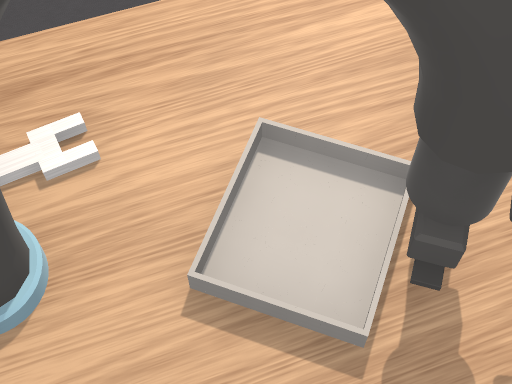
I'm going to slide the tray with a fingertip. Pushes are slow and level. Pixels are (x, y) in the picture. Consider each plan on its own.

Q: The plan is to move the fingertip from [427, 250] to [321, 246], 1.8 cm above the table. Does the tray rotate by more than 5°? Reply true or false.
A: true

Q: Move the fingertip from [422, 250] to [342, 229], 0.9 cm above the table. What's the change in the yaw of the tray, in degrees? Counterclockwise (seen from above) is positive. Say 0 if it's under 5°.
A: 0

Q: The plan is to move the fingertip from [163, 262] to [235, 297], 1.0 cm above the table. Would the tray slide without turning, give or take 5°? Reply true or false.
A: false

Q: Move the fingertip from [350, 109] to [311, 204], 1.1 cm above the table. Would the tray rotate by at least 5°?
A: No.

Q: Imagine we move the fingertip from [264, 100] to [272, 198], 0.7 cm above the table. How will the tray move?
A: It slides, and turns counterclockwise by about 15° (seen from above).

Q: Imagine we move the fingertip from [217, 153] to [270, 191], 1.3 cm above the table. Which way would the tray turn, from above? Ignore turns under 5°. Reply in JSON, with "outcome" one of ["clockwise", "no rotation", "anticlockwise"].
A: {"outcome": "no rotation"}
